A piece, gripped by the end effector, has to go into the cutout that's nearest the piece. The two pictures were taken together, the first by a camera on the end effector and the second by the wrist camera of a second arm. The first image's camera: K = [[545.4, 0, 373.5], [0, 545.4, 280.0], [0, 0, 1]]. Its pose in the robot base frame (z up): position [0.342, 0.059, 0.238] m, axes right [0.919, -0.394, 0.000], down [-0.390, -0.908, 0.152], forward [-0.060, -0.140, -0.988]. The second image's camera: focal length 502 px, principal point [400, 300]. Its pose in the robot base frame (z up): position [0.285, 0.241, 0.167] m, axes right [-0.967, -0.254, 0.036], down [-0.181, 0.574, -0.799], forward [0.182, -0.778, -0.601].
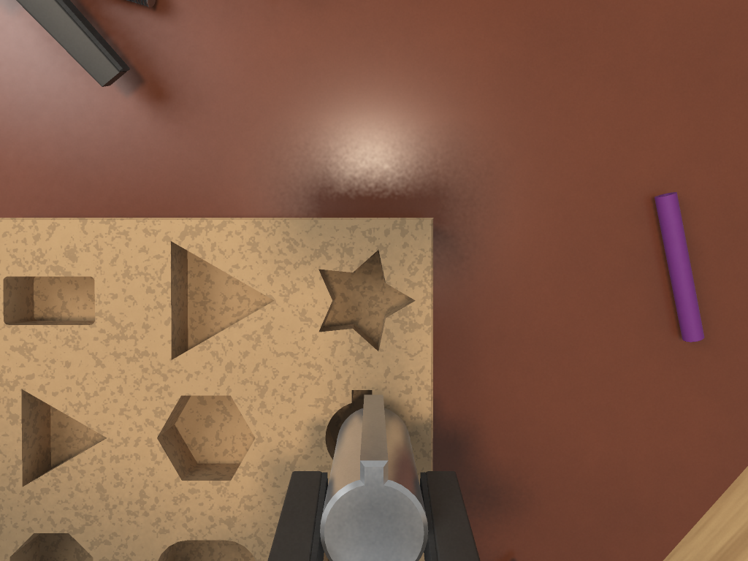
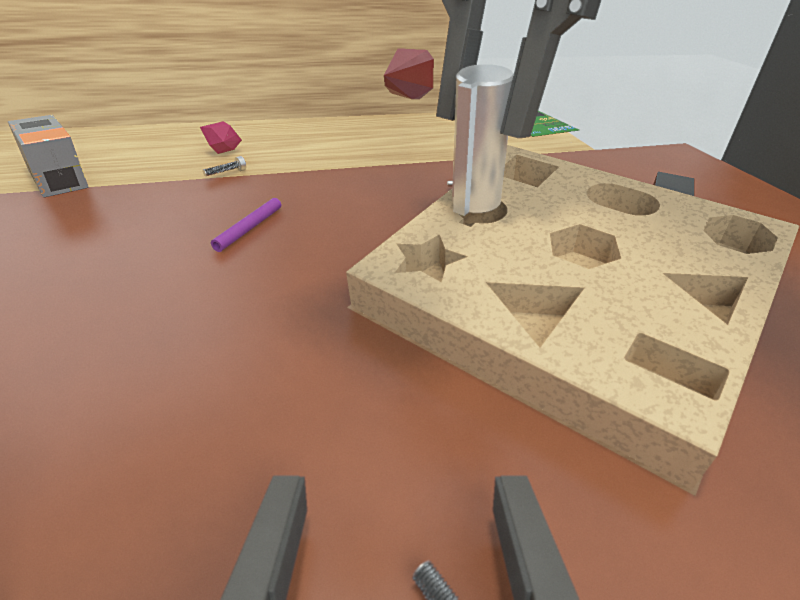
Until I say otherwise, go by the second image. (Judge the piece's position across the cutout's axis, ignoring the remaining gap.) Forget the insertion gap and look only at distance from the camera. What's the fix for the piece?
Move it toward the camera.

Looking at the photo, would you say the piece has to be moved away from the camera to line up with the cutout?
No

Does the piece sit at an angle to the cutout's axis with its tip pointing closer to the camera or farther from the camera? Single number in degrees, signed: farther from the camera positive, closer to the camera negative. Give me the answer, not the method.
-1

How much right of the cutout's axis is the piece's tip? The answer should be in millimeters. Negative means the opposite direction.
-3.8

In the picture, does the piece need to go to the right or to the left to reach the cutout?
It needs to go to the right.
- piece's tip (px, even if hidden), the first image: [373, 441]
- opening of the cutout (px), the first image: [362, 438]
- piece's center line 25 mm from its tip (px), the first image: [373, 466]
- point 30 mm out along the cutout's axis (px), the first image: [360, 465]
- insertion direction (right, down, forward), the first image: [0.00, -0.02, 1.00]
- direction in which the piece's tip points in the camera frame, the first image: [0.00, -0.04, 1.00]
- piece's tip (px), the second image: [476, 201]
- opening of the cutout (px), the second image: [482, 209]
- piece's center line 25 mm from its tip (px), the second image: [479, 160]
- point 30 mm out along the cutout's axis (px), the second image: [485, 161]
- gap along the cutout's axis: 3.6 mm
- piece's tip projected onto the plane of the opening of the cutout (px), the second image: [475, 206]
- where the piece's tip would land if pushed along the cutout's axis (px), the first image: [373, 438]

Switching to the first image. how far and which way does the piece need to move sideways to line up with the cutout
4.6 mm left

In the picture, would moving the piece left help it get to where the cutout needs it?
Yes

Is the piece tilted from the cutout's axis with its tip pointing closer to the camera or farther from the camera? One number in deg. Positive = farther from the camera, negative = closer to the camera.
-1
